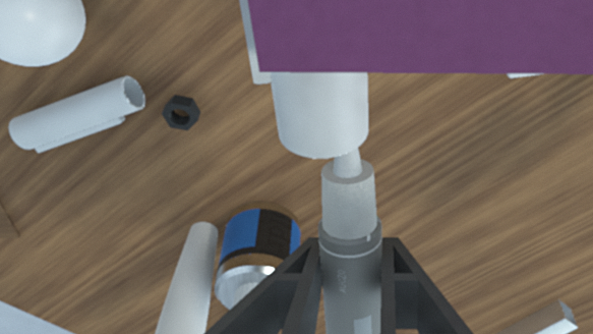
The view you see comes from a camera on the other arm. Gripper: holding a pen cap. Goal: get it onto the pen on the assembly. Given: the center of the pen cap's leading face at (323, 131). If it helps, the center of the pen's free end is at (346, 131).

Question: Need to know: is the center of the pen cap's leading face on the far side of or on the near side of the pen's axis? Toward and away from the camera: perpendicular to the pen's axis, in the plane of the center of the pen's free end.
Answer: Near side
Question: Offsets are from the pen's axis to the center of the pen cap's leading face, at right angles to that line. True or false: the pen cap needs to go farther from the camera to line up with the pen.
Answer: True
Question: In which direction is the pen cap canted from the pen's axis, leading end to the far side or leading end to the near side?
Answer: Far side
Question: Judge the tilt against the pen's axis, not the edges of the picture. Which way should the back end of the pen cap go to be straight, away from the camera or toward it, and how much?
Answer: Away from the camera, 10 degrees.
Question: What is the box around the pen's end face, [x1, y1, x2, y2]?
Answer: [337, 127, 355, 135]
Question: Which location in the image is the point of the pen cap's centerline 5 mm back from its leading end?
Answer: (321, 105)
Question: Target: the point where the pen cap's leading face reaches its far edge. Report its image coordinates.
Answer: (323, 106)
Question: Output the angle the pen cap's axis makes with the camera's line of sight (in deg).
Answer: 54
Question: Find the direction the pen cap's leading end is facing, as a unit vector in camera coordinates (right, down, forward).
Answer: [-0.01, 0.76, 0.65]
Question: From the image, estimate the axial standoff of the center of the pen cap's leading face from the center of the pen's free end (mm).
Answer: 4.4
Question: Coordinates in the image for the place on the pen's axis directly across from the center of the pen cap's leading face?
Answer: (345, 109)
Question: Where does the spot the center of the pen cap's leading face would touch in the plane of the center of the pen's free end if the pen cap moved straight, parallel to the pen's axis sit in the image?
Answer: (325, 155)
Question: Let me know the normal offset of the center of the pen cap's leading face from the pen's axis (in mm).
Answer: 9.0
